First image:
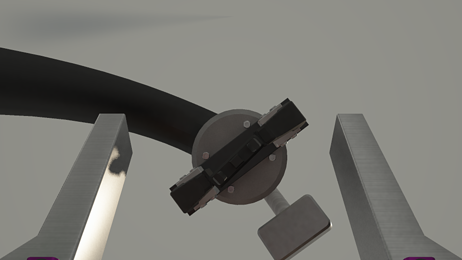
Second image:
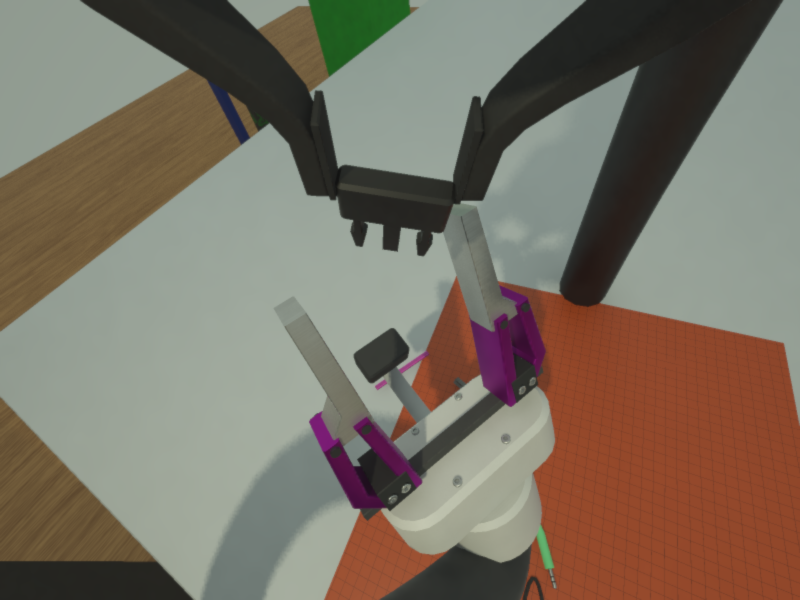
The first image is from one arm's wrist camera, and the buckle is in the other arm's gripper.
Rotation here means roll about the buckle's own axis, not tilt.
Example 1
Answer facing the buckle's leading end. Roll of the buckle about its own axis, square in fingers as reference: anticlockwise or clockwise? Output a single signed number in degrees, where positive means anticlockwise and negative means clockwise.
+7

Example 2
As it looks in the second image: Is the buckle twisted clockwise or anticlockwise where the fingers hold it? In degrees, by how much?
Clockwise, 7 deg

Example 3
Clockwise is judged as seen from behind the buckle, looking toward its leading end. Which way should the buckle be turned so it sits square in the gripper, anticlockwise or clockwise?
Anticlockwise

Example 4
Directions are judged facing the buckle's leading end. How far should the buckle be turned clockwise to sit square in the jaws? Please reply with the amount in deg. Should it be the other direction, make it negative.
+7
